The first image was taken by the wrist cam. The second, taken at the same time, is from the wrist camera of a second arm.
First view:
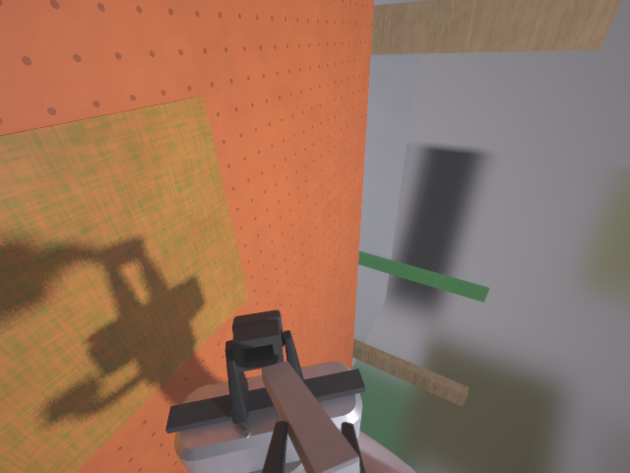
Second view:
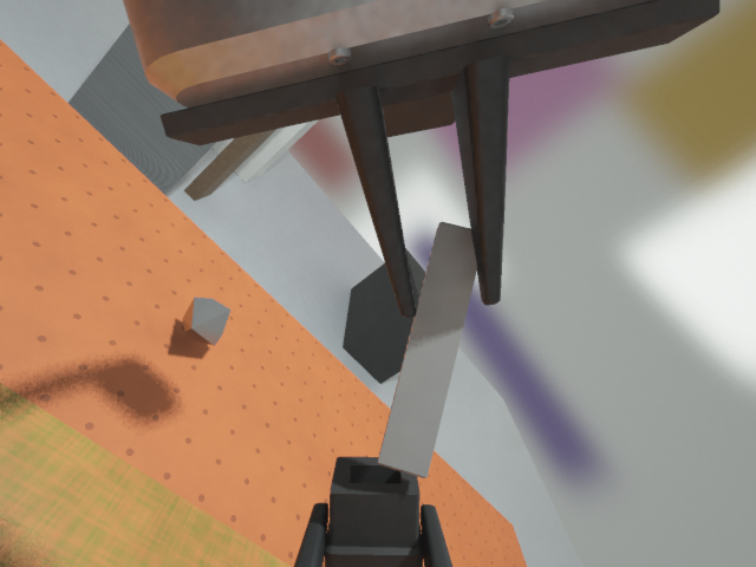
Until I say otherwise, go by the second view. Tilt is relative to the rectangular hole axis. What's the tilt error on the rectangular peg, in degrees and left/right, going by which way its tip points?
13.7° left
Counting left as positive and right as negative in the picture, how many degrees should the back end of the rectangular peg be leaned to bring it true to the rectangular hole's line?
13.7°
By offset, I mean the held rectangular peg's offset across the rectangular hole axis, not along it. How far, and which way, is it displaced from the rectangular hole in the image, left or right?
7.9 mm right
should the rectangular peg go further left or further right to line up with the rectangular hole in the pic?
further left
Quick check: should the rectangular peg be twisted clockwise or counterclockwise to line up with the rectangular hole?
counterclockwise
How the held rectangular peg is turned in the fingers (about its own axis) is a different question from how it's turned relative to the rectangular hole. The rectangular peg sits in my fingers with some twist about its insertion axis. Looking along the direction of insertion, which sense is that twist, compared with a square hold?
Counterclockwise
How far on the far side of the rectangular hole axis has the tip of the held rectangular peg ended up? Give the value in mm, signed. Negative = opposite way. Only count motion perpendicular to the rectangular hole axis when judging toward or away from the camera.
-6.5
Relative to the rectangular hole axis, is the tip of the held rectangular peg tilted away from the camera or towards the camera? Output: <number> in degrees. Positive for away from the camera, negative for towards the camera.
-11.4
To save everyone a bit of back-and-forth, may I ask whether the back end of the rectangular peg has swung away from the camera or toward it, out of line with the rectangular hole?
Away
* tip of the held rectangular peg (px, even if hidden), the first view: (274, 369)
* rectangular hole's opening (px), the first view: (258, 353)
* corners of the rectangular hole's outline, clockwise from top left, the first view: (242, 349), (272, 344), (274, 358), (244, 363)
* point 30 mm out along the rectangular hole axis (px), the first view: (257, 395)
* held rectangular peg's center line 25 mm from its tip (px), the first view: (289, 394)
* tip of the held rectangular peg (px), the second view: (401, 468)
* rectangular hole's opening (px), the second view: (375, 474)
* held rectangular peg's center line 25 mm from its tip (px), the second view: (422, 383)
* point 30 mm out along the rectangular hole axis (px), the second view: (376, 380)
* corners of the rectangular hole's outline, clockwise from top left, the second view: (350, 465), (400, 466), (402, 483), (347, 482)
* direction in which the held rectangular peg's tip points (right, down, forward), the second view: [-0.26, 0.96, -0.11]
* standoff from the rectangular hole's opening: 6.4 mm
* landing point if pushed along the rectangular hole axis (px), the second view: (401, 489)
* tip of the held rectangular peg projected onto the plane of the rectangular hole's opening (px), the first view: (274, 362)
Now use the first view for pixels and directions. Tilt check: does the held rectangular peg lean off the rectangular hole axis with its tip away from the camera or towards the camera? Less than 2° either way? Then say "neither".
away
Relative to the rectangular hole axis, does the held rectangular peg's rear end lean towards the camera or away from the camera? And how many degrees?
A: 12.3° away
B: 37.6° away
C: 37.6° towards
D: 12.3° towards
D
